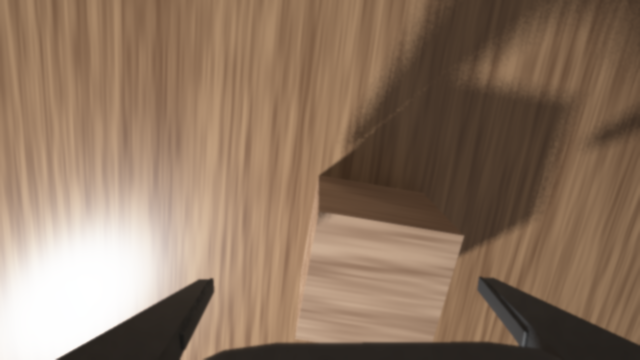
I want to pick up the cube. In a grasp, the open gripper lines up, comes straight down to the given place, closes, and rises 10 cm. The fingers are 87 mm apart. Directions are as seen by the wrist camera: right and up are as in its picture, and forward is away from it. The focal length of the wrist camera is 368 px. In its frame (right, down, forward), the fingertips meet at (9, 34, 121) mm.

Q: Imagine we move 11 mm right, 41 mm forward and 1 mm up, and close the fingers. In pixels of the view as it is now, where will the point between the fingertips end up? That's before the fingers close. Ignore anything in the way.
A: (365, 254)

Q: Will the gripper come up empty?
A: No

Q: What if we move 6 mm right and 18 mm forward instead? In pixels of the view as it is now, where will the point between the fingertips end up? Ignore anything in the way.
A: (358, 270)
